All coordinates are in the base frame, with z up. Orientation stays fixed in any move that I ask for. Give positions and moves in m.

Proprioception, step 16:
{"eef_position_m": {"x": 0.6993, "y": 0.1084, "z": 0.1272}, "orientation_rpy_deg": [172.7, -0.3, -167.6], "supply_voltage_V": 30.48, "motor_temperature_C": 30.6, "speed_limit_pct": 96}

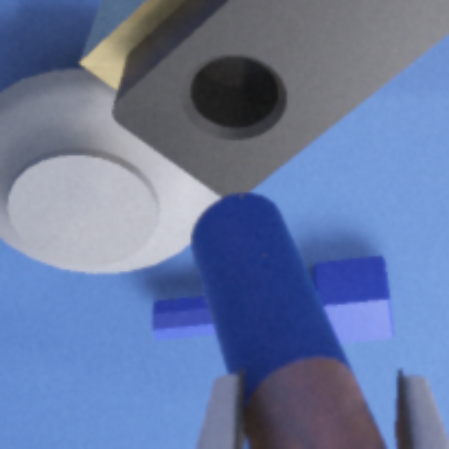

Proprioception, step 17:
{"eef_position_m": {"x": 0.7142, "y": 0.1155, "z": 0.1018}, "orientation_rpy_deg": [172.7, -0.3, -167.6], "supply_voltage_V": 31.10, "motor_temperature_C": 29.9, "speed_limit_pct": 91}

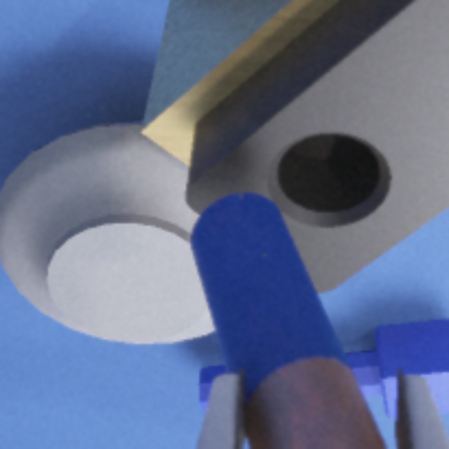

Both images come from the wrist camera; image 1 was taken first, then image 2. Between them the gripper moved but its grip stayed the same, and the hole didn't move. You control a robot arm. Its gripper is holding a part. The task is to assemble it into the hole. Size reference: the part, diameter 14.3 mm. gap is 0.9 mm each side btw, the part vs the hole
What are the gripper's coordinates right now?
{"x": 0.7142, "y": 0.1155, "z": 0.1018}
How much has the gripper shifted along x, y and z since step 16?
{"x": 0.0149, "y": 0.0071, "z": -0.0254}
